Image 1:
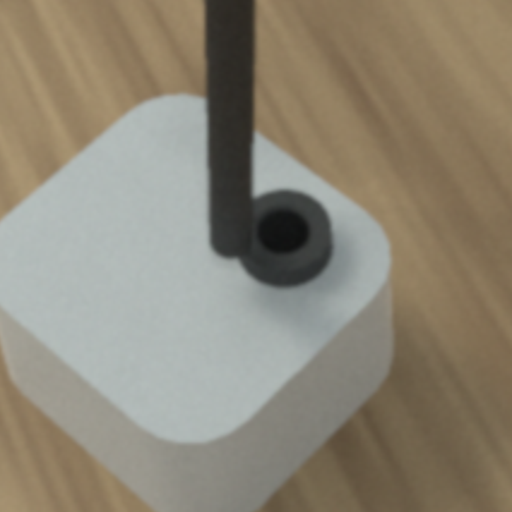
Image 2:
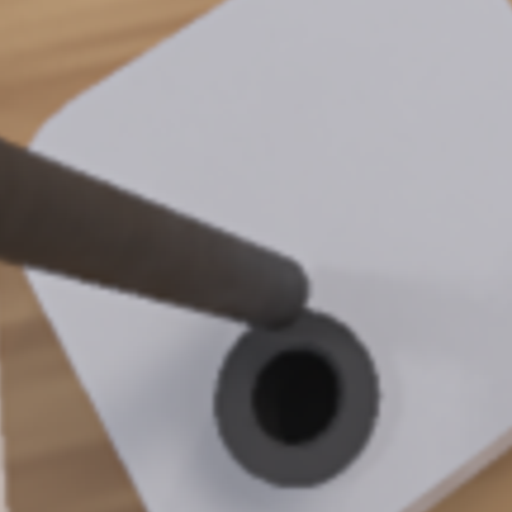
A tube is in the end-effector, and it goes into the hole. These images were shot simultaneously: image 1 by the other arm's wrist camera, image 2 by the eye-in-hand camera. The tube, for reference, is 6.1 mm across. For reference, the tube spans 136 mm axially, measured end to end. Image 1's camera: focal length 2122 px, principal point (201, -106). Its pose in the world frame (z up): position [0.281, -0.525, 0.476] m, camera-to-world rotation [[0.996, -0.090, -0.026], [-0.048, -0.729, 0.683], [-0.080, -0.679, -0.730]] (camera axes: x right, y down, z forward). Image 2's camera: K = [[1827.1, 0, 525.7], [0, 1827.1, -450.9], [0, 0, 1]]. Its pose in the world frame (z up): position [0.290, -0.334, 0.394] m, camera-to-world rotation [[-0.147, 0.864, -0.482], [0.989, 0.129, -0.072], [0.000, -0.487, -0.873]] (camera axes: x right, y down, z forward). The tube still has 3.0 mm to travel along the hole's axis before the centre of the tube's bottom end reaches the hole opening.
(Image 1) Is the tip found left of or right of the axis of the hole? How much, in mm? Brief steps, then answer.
Tip at (230, 239), hole at (283, 229)
Gap along the axis ≈ 3.0 mm
Pushed straight in, it lands at (232, 251)
Its miss has a component of 53.2 px left
Scale that way ≈ 7.1 px/mm
Offset = 53.2 / 7.1 = 7.5 mm
So: left, 7.5 mm
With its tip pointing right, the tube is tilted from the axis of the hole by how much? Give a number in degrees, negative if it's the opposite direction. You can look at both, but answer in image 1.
-3
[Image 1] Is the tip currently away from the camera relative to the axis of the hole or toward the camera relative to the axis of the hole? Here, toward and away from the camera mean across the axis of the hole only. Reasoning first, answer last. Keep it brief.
Tip at (230, 239), hole at (283, 229)
Gap along the axis ≈ 3.0 mm
Pushed straight in, it lands at (232, 251)
Its miss has a component of 16.5 px toward the camera
Scale that way ≈ 5.96 px/mm
Offset = 16.5 / 5.96 = 2.8 mm
So: toward
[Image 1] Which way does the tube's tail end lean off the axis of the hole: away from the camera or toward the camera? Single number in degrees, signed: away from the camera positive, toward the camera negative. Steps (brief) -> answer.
Tip at (230, 239)
50 mm back along its center line: (230, 51)
If it were straight, that would be at (201, 11)
The difference has a component of 40.4 px toward the camera
At about 6.36 px/mm, that's 40.4 / 6.36 = 6.4 mm
Its tail end leans asin(6.4 / 50) = 7° that way, so its tip points away from the camera
So: -7
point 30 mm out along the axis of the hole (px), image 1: (271, 100)
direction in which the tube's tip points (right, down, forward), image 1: [0.01, 0.59, 0.81]
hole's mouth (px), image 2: (295, 395)
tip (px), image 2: (275, 292)
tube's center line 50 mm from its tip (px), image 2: (66, 222)
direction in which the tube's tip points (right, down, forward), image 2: [0.13, 0.45, 0.89]
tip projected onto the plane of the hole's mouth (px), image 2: (279, 297)
